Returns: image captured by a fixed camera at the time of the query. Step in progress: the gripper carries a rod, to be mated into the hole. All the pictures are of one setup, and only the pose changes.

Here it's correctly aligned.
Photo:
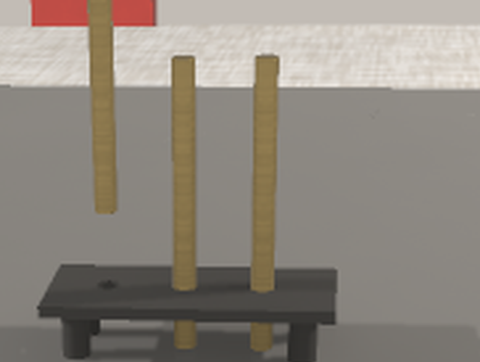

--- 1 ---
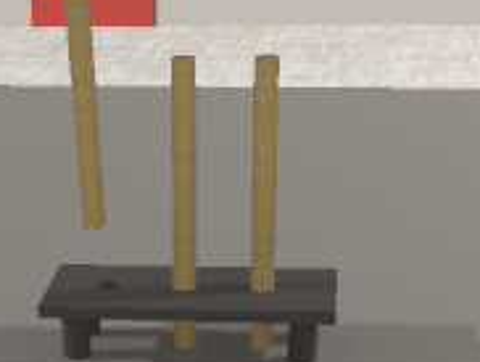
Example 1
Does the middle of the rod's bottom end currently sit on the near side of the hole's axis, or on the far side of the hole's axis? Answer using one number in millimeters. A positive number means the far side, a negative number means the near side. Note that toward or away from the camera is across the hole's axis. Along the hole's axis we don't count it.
-1.8
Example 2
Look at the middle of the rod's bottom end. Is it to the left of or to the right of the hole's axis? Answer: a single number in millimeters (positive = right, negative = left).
-2.1
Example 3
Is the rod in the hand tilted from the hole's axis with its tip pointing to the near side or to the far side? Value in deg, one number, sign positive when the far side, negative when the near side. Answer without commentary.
-1
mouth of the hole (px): (108, 284)
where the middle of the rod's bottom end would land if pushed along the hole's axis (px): (96, 288)

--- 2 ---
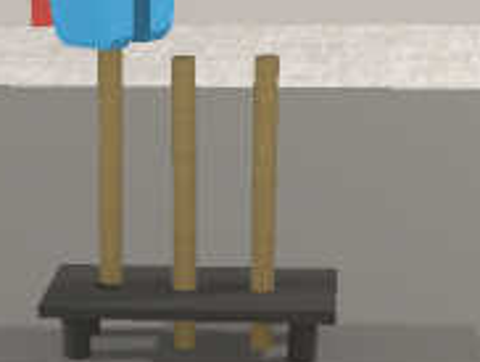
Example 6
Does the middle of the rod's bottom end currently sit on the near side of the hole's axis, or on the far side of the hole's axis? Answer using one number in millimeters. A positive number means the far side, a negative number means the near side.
1.1
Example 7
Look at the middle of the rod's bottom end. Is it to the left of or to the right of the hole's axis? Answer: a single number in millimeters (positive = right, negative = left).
0.5
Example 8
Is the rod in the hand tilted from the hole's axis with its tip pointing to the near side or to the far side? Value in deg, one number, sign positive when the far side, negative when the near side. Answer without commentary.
2
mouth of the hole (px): (108, 284)
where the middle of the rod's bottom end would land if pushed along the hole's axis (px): (111, 282)

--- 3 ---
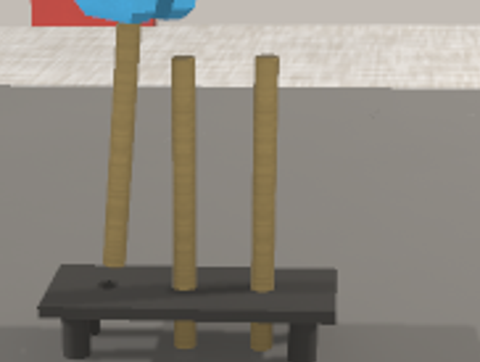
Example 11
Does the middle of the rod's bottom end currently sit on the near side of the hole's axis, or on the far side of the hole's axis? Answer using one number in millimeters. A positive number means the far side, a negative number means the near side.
-3.4
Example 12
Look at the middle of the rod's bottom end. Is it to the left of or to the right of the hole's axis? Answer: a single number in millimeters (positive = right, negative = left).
1.1
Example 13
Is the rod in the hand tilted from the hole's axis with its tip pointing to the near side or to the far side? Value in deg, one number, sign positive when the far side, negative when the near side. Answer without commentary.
-1
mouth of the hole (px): (108, 284)
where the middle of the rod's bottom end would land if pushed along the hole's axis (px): (114, 290)

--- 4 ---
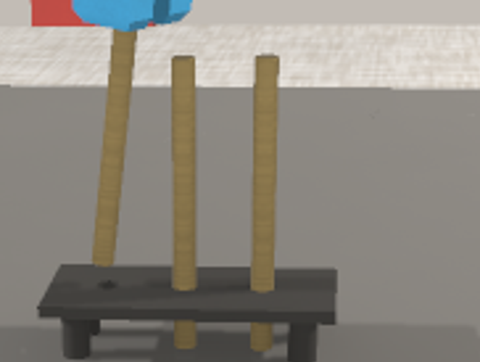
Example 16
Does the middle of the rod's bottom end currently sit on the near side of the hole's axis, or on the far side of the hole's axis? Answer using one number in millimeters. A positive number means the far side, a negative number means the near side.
1.0
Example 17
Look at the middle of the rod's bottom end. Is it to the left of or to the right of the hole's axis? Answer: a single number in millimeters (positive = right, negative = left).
-0.9
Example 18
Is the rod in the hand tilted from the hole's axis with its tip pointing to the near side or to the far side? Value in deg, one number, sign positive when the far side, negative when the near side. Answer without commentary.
1
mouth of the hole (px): (108, 284)
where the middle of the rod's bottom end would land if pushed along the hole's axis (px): (103, 283)

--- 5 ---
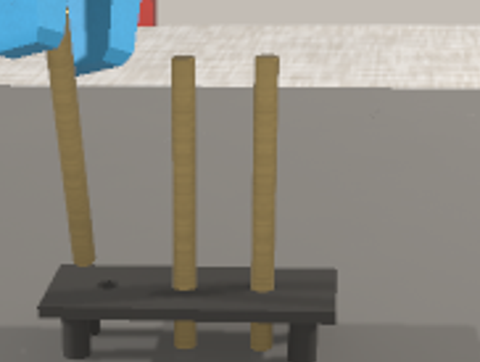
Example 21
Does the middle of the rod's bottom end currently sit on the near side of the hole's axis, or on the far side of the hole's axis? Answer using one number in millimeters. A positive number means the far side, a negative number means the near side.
-3.8
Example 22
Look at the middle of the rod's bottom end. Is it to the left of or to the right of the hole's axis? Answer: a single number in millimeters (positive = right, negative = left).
-4.0
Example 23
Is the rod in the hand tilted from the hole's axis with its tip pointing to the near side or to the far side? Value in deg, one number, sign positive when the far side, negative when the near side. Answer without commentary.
26
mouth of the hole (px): (108, 284)
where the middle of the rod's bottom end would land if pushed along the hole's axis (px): (85, 292)

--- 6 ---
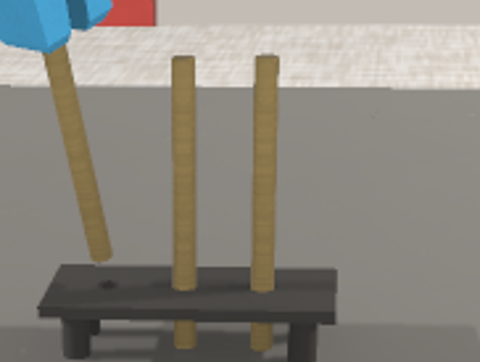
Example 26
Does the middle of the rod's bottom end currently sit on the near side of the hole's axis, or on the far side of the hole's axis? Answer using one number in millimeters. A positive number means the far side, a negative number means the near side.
0.9
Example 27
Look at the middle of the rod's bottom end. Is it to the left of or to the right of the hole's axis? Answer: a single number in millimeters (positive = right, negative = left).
-1.0
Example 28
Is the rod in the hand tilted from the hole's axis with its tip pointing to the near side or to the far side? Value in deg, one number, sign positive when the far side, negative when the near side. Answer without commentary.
12
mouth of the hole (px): (108, 284)
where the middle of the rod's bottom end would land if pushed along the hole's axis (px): (102, 283)

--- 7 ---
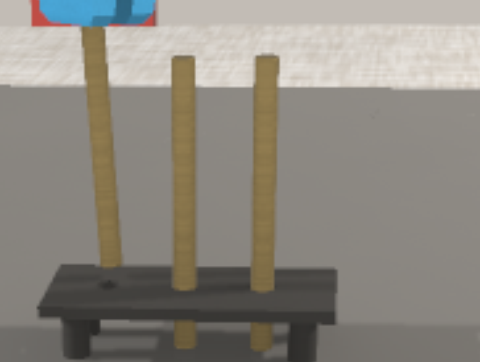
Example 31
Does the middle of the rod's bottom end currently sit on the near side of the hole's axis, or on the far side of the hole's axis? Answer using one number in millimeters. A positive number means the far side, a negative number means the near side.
4.3
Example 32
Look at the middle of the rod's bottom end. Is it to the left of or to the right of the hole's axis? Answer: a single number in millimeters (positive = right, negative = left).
0.7
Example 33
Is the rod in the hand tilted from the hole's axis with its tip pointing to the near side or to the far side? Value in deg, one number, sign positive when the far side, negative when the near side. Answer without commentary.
-7
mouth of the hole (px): (108, 284)
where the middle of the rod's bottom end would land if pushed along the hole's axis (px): (111, 276)
